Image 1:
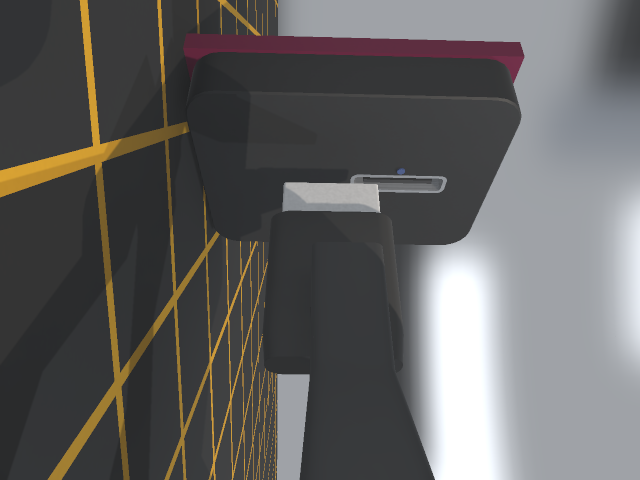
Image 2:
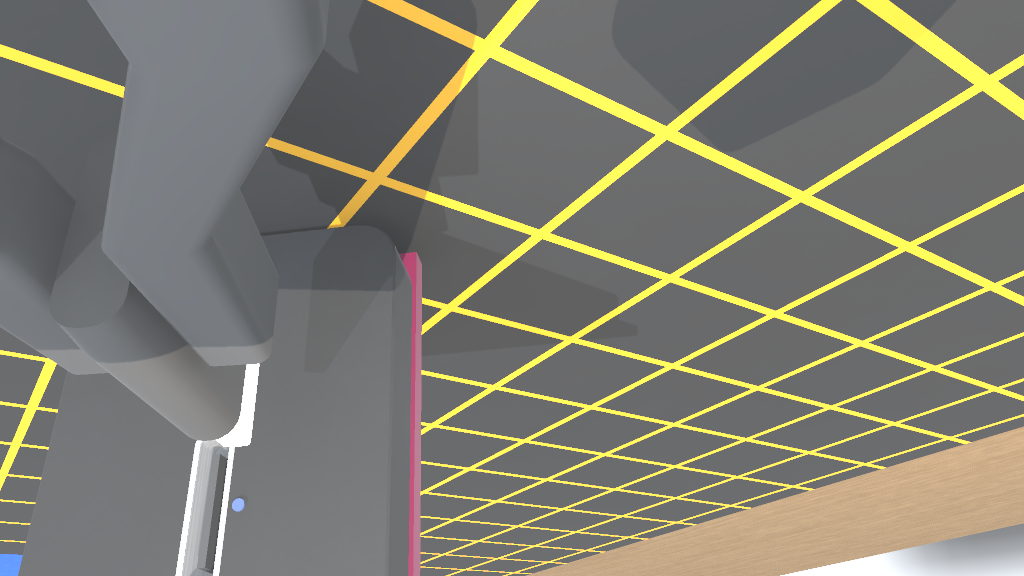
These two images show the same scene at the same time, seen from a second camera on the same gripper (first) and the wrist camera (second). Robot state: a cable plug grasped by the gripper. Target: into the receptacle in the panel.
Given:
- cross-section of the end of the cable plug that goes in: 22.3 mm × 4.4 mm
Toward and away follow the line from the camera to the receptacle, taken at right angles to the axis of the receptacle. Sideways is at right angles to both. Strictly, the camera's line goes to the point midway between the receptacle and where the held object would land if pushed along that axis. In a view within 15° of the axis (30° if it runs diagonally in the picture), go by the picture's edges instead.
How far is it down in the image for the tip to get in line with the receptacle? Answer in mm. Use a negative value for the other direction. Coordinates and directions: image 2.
18.9
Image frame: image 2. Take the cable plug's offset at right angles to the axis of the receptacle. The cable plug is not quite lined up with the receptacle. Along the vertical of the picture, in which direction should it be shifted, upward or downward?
Downward
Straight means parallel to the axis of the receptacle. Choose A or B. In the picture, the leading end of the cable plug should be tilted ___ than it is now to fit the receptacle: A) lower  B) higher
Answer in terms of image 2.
B
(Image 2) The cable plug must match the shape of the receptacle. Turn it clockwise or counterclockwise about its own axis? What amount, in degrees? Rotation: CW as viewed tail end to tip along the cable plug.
0°
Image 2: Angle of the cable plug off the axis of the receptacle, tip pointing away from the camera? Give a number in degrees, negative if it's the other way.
4
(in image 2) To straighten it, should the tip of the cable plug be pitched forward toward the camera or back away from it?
The tip should be pitched forward toward the camera.
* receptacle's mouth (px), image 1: (397, 183)
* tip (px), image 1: (330, 188)
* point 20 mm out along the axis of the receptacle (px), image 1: (403, 249)
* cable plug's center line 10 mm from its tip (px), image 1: (331, 220)
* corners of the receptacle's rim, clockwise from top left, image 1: (354, 176), (443, 178), (439, 190), (353, 189)
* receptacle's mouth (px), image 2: (206, 507)
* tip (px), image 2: (244, 379)
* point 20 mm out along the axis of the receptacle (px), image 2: (139, 473)
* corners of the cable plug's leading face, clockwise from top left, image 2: (239, 317), (265, 315), (250, 446), (222, 447)
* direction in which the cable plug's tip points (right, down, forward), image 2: [0.03, 0.48, 0.88]
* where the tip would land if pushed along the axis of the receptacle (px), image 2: (264, 397)
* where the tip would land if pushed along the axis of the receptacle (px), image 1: (330, 163)
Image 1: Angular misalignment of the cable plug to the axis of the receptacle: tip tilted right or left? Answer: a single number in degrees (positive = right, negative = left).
-1
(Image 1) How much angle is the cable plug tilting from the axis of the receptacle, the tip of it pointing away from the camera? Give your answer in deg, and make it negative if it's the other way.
5
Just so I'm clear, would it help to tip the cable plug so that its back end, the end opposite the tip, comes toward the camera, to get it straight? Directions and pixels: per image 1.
No
